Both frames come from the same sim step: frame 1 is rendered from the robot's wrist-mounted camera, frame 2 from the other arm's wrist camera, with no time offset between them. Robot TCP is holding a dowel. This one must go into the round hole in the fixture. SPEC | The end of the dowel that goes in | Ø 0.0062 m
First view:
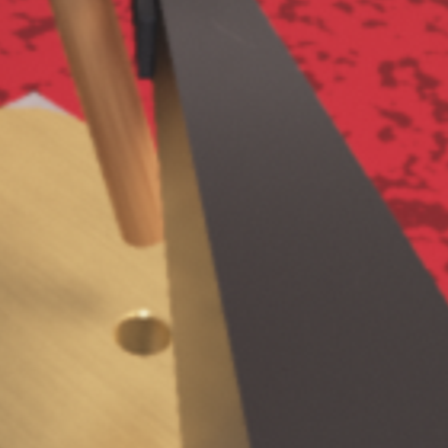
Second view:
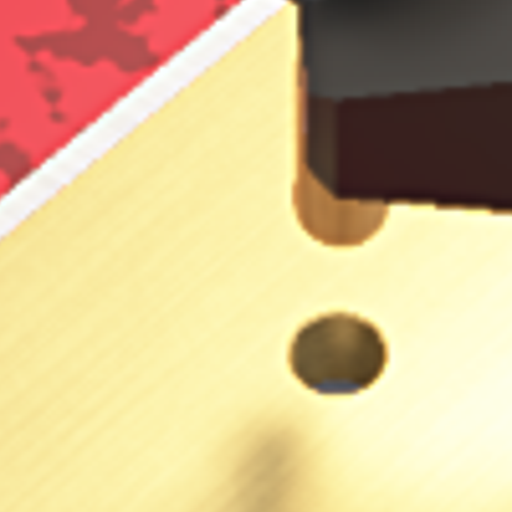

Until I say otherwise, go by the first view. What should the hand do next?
Swing the dowel's back end 15 degrees right, pivoting on its bottom. Then slide it straight in.
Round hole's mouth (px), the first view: (142, 333)
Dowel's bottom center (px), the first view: (147, 228)
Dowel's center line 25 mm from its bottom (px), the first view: (92, 40)
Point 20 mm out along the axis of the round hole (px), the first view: (148, 195)
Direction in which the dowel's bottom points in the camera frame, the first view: [0.24, 0.86, 0.46]
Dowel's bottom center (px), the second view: (341, 201)
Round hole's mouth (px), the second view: (337, 353)
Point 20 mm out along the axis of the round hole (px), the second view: (340, 154)
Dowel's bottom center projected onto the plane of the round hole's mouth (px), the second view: (339, 352)
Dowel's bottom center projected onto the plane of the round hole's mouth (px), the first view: (143, 334)
